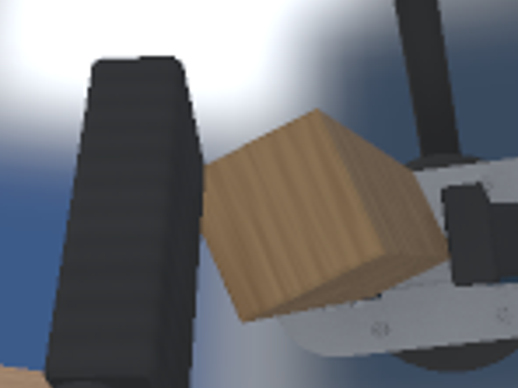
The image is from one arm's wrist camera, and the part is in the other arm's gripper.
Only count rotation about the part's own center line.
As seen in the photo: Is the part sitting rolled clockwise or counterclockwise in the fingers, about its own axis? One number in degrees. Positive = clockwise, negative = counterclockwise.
-18.7
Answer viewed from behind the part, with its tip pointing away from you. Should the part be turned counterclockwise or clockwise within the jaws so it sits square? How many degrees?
Counterclockwise, 18.7°
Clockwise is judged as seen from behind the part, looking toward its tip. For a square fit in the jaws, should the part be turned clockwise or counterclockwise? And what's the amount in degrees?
Counterclockwise, 18.7°
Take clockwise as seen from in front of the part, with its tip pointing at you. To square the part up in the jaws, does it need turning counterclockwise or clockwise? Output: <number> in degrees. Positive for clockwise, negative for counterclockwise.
18.7
